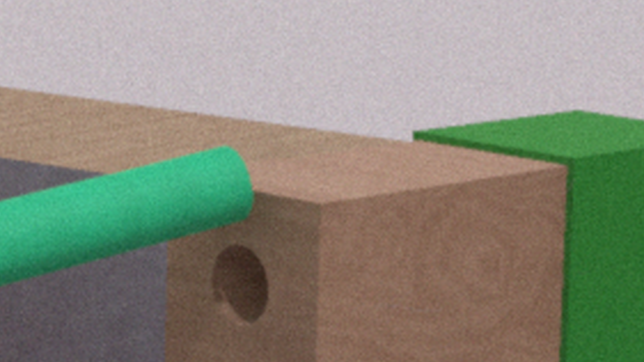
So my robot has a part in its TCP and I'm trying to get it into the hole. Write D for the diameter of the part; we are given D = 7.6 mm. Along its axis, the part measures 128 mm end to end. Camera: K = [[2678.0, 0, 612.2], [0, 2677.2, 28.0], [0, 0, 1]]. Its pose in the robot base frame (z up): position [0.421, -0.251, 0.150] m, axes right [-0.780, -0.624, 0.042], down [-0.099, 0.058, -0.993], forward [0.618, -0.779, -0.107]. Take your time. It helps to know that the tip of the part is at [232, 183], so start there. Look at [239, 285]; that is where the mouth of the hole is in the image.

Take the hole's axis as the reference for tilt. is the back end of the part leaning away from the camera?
yes
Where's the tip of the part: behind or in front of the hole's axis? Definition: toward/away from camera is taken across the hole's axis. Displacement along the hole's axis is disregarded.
In front
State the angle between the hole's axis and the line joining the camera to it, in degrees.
47 deg
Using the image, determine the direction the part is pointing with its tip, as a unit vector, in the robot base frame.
[-0.21, -0.97, 0.15]
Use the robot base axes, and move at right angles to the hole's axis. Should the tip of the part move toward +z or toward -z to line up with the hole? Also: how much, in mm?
-z, 10.2 mm
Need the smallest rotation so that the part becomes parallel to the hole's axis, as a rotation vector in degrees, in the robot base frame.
[9, 0, 12]
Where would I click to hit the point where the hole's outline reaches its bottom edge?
[246, 325]
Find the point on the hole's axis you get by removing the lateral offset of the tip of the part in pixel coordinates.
[231, 286]
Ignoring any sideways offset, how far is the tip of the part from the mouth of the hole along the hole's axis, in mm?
1.1 mm
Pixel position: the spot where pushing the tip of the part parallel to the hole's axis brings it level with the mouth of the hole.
[240, 182]
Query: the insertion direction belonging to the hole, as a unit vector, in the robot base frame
[0.00, -1.00, 0.00]
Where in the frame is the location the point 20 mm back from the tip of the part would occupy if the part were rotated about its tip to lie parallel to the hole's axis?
[72, 205]
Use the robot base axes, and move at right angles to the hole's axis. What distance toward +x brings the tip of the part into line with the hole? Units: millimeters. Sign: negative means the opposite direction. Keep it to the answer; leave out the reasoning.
-0.3
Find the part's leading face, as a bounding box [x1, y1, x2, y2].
[211, 145, 252, 221]
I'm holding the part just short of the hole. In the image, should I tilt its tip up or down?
Down
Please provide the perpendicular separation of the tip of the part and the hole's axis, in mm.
10.2 mm
